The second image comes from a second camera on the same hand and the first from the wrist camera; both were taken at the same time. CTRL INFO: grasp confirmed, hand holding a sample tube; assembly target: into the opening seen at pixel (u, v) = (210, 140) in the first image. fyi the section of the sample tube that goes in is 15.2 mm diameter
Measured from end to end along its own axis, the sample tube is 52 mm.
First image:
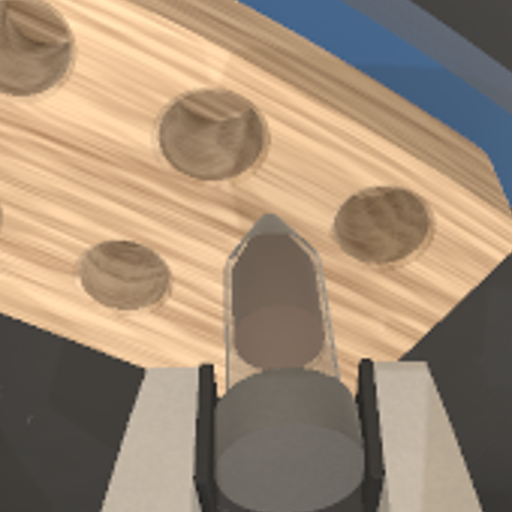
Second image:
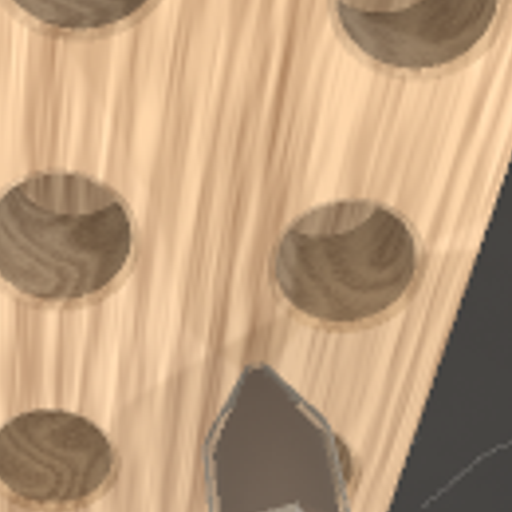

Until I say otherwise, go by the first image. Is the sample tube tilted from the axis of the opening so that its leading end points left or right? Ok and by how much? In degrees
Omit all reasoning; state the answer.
left, 3°
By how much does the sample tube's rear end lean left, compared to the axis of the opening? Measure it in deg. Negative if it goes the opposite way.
-3
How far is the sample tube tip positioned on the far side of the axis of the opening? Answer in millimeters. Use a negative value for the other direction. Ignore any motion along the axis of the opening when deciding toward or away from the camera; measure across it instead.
+15
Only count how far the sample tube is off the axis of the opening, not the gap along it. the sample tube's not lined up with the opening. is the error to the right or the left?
to the right
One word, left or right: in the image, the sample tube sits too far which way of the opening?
right
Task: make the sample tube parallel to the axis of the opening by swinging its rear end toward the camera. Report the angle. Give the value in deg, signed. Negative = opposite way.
-1
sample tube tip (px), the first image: (269, 222)
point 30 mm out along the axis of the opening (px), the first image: (196, 256)
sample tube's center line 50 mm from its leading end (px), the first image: (289, 460)
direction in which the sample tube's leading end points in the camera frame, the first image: [-0.08, -0.76, 0.64]
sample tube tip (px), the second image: (256, 374)
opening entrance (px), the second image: (347, 268)
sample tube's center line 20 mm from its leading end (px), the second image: (275, 488)
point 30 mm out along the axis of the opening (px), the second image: (389, 431)
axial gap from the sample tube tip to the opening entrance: 1 mm
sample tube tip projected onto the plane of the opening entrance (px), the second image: (256, 368)
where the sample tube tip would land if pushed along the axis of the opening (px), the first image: (269, 218)
